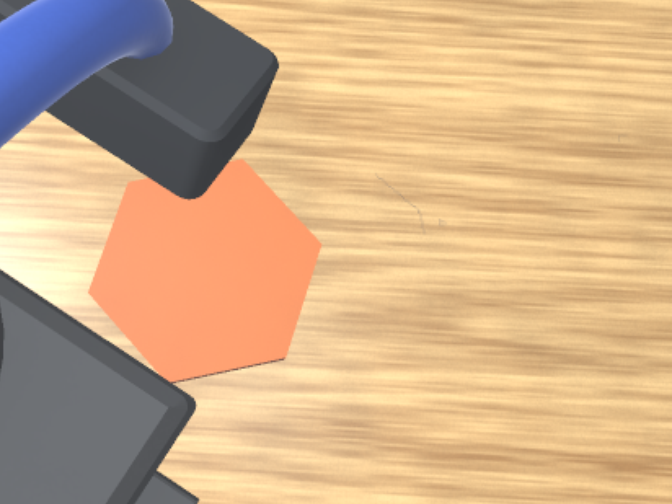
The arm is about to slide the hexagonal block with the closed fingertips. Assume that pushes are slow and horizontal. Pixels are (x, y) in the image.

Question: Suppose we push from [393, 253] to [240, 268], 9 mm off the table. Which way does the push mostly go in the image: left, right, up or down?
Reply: left

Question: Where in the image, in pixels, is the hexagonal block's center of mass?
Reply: [206, 271]

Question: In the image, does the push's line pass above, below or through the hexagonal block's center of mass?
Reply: Through it

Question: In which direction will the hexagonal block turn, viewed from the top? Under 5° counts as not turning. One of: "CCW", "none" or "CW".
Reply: none
